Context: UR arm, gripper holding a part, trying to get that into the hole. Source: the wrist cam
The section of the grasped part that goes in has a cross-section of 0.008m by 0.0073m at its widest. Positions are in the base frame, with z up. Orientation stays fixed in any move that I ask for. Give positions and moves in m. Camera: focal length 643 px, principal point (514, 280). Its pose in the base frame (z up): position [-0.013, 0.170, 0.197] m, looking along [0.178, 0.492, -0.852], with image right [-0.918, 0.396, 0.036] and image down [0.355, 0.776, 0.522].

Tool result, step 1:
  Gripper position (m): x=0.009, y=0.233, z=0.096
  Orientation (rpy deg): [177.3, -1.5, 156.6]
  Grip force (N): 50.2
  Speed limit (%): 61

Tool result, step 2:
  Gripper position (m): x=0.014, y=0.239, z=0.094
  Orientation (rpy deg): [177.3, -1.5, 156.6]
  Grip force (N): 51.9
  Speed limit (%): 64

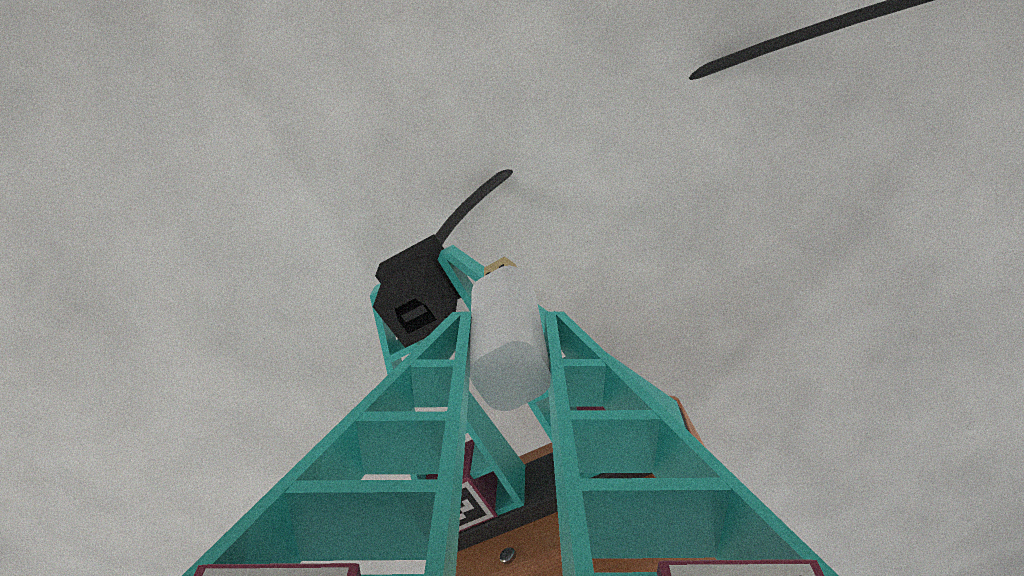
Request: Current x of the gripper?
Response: 0.014 m
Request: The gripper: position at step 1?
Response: x=0.009, y=0.233, z=0.096
